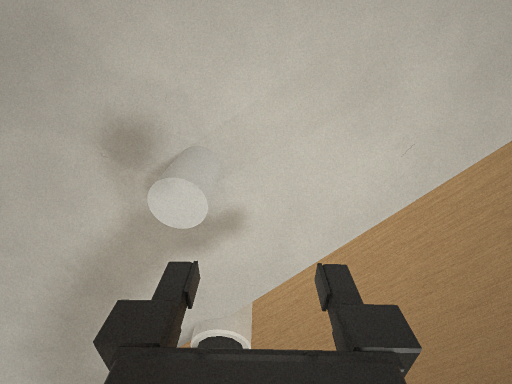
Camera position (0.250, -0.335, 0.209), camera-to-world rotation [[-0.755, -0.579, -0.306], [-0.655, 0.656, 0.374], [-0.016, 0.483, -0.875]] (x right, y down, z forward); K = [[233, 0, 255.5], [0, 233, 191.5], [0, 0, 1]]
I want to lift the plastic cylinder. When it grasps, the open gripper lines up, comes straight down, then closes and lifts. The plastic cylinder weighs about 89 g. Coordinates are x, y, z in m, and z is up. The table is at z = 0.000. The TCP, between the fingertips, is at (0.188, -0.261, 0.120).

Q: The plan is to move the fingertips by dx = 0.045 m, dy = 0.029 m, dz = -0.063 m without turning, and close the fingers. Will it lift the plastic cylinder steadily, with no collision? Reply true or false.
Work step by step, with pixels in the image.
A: Open fingertips: (147, 196) and (229, 197)
Their height above the table: 0.057 m
Way in: clear.
The fingers overlap it by 0.011 m from their tips.
Width at the pads: 0.042 m
Once gripped, the pads press on it head-on.
Weight: about 89 g
Center of mass: (190, 183), 0.000 m horizontally from the middle of where it's gripped
The pads can hold that.
Answer: true

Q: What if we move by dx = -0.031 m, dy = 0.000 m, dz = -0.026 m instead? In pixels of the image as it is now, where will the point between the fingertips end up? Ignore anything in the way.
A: (292, 261)

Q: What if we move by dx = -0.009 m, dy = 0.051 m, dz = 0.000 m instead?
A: (214, 319)
